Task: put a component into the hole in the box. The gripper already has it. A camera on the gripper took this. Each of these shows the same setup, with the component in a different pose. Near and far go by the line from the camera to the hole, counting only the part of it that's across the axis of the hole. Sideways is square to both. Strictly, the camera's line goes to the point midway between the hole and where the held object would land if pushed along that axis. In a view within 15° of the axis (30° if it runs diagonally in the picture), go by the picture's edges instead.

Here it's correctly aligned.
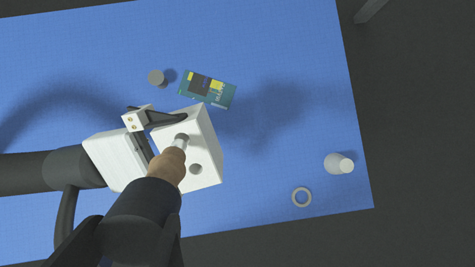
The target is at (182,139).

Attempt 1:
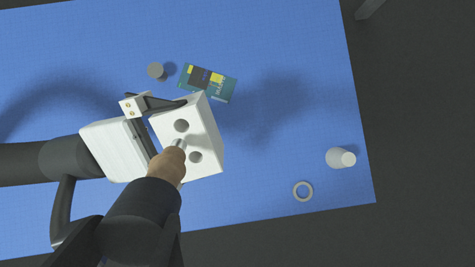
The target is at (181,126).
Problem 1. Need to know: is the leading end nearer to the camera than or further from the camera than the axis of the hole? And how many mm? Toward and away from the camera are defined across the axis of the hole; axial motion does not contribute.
Further, 11.7 mm
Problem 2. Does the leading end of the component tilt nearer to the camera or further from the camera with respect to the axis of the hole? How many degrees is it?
0°
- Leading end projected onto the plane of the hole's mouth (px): (182,139)
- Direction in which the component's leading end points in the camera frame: [-0.05, -0.40, 0.91]

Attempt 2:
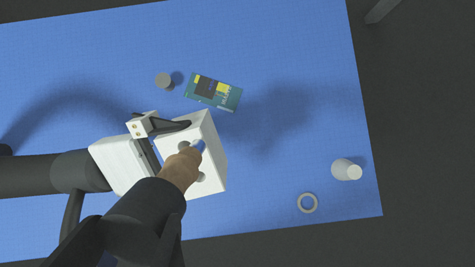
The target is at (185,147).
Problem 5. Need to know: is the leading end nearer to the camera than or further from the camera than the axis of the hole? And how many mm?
Nearer, 12.0 mm
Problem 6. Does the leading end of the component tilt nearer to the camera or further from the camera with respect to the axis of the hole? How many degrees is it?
Nearer, 4°
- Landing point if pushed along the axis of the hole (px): (200,141)
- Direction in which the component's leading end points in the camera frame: [0.15, -0.39, 0.91]

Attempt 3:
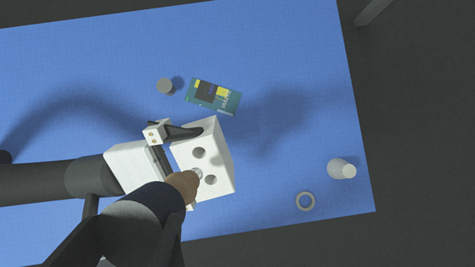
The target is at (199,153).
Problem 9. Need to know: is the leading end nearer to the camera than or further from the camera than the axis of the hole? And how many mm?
Further, 8.3 mm
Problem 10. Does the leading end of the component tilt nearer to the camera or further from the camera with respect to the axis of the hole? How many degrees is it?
Further, 16°
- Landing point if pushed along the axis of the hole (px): (199,160)
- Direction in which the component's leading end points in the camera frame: [0.10, -0.08, 0.99]

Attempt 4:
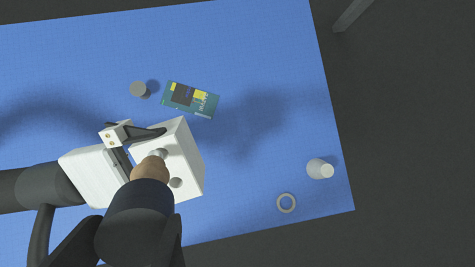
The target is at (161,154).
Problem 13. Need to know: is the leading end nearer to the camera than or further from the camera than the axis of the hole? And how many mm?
Nearer, 3.1 mm
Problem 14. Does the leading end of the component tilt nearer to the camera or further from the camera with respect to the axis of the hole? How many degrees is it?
Further, 9°
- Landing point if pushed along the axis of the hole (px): (158,150)
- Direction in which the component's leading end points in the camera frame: [-0.29, -0.28, 0.92]

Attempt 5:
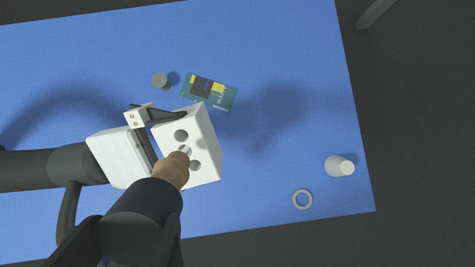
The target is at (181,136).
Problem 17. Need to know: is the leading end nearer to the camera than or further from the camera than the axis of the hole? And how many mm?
Further, 2.6 mm
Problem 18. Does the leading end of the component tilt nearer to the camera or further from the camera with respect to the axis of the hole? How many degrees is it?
Further, 1°
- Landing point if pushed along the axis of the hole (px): (188,142)
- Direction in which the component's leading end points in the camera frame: [0.00, -0.33, 0.94]
